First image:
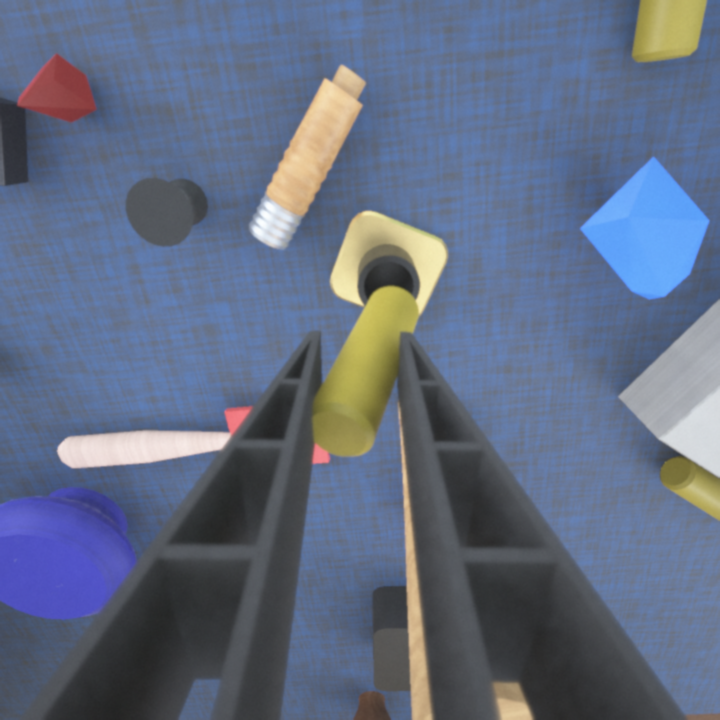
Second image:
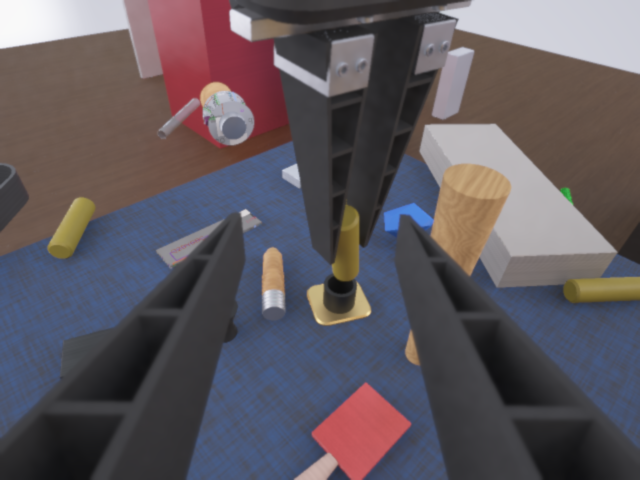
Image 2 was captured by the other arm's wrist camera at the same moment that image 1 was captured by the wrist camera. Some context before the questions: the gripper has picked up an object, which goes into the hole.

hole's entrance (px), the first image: [388, 286]
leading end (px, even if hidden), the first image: [394, 308]
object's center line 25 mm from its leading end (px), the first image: [373, 353]
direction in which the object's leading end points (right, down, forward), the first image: [0.27, -0.57, 0.77]
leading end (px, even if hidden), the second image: [345, 270]
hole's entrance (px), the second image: [340, 284]
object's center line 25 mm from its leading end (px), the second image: [344, 248]
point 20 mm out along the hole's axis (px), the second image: [342, 260]
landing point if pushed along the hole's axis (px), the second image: [344, 285]
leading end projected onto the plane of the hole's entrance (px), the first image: [391, 293]

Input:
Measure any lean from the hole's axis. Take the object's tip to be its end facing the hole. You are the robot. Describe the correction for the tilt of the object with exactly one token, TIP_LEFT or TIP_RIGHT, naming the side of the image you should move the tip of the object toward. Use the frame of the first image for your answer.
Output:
TIP_LEFT

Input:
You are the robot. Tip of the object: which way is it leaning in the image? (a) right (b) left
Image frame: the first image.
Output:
a

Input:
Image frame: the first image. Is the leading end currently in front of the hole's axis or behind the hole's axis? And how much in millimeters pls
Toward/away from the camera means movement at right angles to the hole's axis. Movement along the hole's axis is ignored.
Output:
2.5 mm behind

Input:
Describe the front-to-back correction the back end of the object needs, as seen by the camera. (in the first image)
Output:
Leaning toward the camera

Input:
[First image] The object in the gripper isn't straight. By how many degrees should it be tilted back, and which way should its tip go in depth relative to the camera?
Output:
6°, tip away from the camera

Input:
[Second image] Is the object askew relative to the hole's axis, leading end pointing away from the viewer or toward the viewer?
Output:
away

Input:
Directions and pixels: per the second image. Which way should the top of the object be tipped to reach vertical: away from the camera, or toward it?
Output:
away
